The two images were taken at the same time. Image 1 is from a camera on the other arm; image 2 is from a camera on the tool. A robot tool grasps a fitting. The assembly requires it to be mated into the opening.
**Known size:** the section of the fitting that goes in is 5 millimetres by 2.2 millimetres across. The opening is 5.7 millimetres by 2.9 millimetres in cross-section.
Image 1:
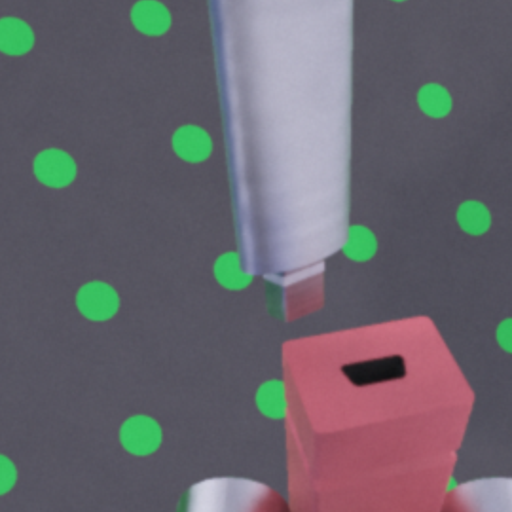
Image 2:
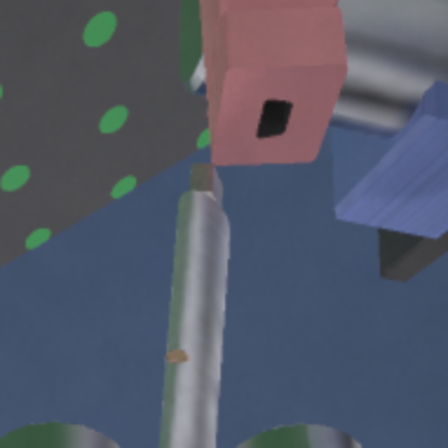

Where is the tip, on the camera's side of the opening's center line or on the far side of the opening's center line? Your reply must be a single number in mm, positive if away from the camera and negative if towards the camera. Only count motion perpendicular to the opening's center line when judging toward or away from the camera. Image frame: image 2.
4
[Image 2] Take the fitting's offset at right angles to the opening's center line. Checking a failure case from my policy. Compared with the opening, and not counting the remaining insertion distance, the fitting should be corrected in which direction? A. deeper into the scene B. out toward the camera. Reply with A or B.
B
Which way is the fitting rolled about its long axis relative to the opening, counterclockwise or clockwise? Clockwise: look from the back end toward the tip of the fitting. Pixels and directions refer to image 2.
Counterclockwise
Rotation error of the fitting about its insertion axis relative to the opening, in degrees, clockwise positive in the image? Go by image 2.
-21
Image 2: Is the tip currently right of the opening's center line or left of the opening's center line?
Left
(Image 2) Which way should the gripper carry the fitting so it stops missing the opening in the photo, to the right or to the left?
It should carry it to the right.
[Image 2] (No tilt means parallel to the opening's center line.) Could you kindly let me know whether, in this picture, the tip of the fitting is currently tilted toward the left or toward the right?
The tip is tilted toward the right.
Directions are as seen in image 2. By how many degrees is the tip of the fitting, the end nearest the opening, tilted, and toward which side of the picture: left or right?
7° to the right
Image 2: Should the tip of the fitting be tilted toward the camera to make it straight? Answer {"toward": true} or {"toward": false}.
{"toward": true}
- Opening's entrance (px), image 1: (375,370)
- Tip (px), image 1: (298,309)
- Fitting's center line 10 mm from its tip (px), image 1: (292,181)
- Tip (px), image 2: (207,176)
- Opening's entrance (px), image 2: (274,119)
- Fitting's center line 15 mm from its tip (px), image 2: (197,311)
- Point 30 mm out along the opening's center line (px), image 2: (300,413)
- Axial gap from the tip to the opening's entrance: 3 mm
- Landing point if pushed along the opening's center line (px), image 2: (206,154)
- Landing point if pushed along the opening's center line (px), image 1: (298,334)
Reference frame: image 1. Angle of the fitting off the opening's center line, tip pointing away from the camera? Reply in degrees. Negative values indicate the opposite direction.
-7
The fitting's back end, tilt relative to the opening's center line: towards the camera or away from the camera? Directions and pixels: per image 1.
Away
